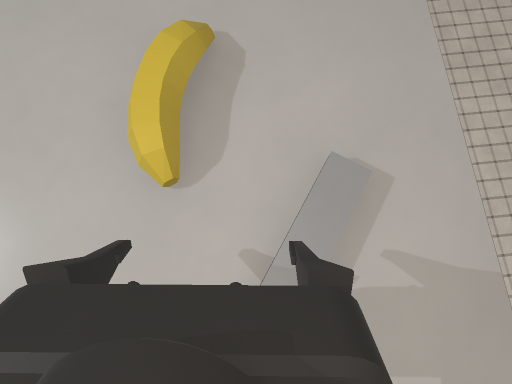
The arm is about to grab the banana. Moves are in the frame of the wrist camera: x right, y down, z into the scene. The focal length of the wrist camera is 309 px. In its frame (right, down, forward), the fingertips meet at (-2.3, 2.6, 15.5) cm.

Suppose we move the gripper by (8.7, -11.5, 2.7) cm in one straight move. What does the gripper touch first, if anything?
Nothing

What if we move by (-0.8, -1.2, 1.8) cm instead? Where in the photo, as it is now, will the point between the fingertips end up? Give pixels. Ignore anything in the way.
(201, 217)

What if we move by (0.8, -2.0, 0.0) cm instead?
(225, 203)
